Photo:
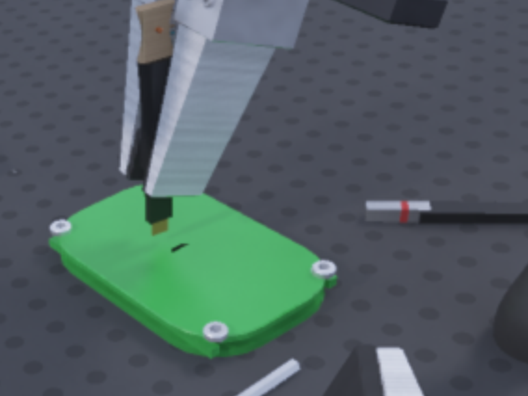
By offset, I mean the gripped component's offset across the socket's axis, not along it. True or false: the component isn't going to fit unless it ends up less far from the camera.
True
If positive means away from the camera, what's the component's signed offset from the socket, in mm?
+3.3 mm
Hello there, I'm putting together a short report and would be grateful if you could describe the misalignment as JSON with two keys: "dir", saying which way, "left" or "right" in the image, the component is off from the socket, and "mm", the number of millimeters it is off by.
{"dir": "left", "mm": 5.5}
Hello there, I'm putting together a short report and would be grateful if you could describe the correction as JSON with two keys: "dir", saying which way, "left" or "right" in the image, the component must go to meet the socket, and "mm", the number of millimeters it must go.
{"dir": "right", "mm": 5.5}
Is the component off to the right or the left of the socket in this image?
The left
